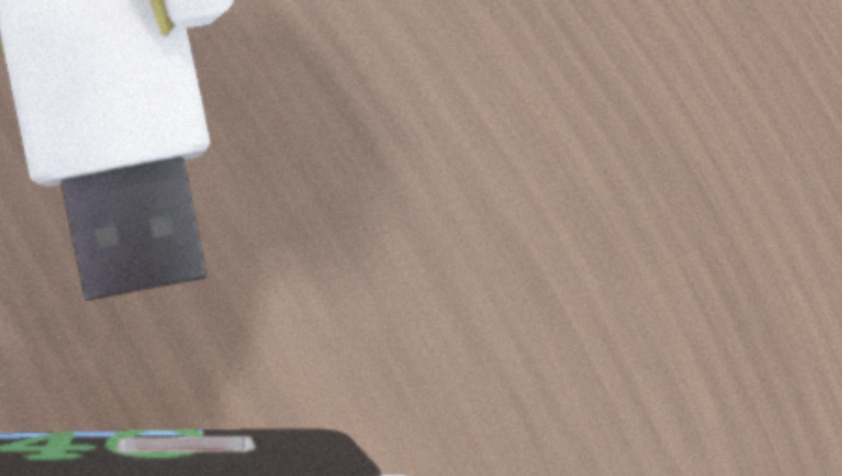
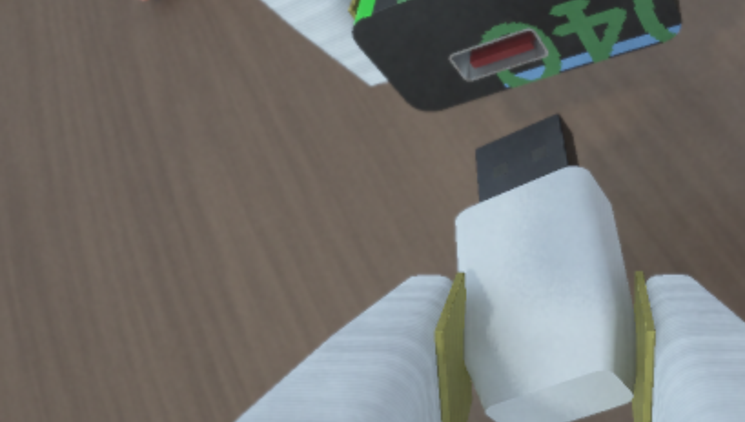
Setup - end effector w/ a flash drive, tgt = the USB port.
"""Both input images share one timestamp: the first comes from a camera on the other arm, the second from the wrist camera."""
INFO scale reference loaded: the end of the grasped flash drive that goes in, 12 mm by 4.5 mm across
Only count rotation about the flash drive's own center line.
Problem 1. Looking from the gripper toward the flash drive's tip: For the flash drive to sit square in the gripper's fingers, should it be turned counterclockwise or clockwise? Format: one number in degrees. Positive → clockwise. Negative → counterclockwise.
24
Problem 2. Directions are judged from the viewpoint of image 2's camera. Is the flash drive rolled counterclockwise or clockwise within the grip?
Counterclockwise
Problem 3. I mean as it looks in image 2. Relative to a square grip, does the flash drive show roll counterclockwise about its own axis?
Yes
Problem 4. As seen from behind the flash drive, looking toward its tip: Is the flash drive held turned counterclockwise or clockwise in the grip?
Counterclockwise
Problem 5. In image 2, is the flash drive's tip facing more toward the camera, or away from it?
Away
